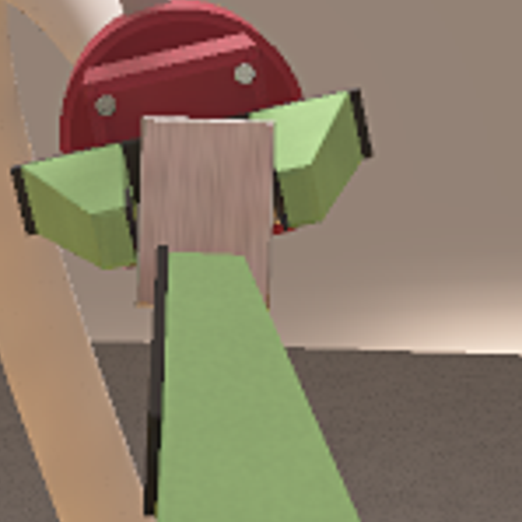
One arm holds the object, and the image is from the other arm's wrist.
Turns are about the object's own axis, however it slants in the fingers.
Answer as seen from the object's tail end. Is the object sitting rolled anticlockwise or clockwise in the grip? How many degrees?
anticlockwise, 14.7 degrees
